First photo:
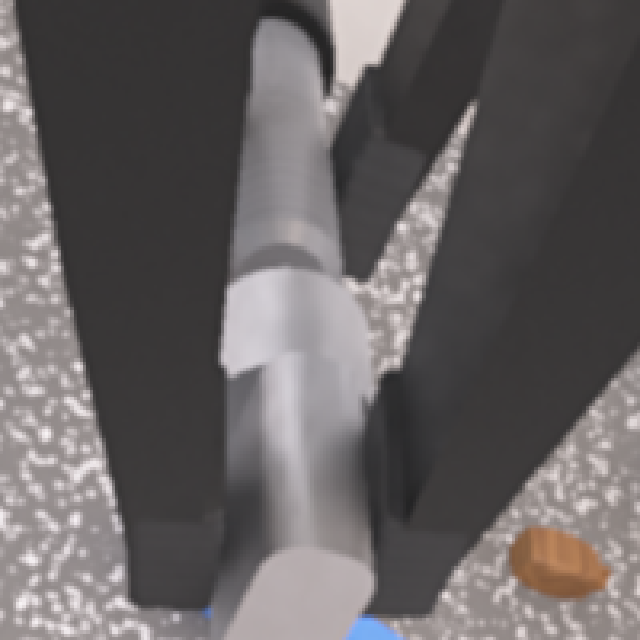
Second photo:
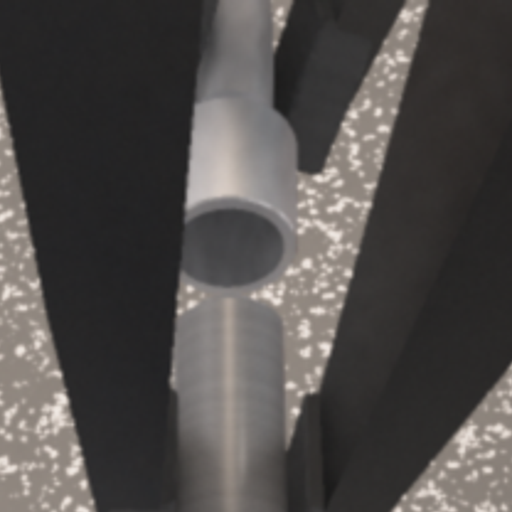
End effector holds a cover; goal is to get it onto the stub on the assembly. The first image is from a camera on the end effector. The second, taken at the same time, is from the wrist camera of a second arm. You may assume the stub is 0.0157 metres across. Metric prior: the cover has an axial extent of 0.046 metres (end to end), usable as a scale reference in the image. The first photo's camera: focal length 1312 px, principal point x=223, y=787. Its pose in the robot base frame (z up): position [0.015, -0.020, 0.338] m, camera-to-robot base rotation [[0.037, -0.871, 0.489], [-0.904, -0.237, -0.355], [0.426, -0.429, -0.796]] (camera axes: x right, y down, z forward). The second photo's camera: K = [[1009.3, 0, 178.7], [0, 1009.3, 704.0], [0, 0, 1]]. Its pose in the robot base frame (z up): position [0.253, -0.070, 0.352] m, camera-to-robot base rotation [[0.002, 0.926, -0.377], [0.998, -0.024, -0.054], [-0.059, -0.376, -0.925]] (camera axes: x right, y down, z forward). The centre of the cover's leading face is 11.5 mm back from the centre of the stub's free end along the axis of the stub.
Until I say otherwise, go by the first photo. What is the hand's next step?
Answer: It's lined up and straight, so slide it straight on.
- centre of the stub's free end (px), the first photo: x=280, y=287
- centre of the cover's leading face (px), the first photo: x=284, y=342
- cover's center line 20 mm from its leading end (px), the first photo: x=285, y=455
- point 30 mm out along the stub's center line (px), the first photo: x=289, y=442
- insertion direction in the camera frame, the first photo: [-0.01, -0.80, 0.61]
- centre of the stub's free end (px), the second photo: x=229, y=320
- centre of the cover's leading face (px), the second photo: x=228, y=250
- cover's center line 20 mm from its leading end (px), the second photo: x=229, y=138
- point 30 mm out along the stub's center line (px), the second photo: x=228, y=143
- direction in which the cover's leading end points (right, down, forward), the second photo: [-0.02, 0.96, -0.27]
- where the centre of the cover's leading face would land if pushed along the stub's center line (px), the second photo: x=228, y=320
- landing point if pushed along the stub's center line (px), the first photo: x=280, y=287

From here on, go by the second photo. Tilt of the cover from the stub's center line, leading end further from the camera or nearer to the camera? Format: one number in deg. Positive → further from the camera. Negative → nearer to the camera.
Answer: -2
